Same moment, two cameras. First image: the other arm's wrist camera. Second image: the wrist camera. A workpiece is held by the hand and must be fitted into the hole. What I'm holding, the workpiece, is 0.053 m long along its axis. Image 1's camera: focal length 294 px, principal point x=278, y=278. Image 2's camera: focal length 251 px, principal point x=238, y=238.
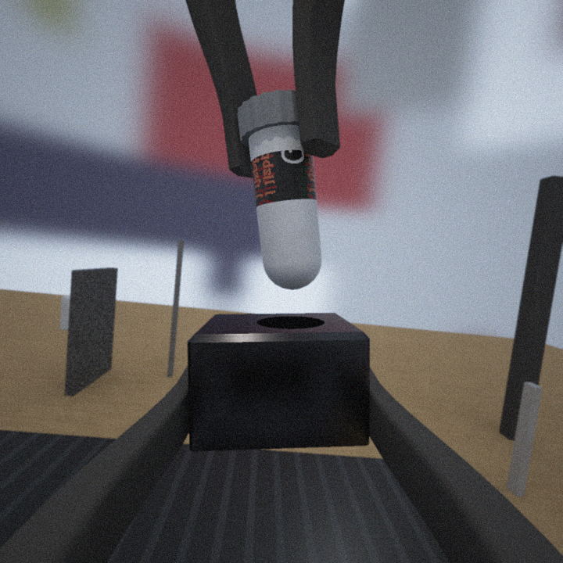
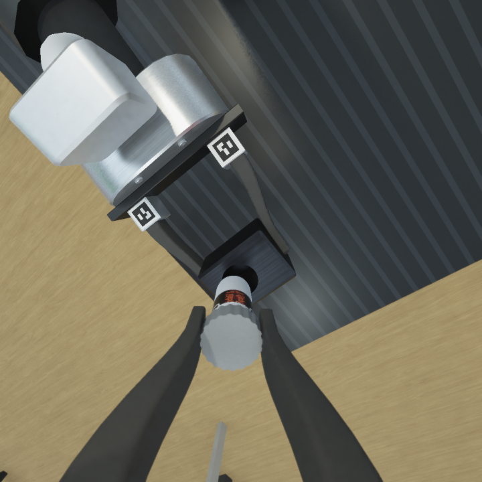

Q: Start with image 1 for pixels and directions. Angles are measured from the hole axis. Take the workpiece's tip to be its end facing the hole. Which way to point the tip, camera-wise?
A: Toward the camera.
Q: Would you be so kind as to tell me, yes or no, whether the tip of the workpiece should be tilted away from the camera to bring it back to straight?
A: No
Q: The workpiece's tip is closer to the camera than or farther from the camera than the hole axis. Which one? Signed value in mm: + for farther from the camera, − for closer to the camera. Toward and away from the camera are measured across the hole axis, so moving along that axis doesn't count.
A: -4
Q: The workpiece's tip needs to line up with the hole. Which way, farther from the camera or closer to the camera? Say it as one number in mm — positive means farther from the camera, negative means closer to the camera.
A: 4
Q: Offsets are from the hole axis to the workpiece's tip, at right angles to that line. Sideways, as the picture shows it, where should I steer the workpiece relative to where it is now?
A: Further left
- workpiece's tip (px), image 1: x=295, y=288
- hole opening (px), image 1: x=290, y=321
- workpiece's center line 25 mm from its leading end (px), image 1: x=286, y=207
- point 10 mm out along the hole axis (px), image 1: x=290, y=291
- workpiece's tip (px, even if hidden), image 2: x=233, y=286
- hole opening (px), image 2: x=240, y=280
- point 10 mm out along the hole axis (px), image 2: x=239, y=289
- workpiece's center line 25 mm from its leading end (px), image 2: x=232, y=307
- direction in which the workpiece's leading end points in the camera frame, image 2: [0.00, -0.20, 0.98]
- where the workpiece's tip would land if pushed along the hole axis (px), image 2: x=234, y=277
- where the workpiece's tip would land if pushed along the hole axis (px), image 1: x=295, y=324
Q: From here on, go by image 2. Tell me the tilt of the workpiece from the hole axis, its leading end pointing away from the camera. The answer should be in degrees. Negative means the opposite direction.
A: 7
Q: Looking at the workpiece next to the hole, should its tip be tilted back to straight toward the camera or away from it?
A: Its tip should be tilted back toward the camera.
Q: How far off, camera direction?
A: 2 mm too close to the camera.
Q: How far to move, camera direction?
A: 2 mm away from the camera.
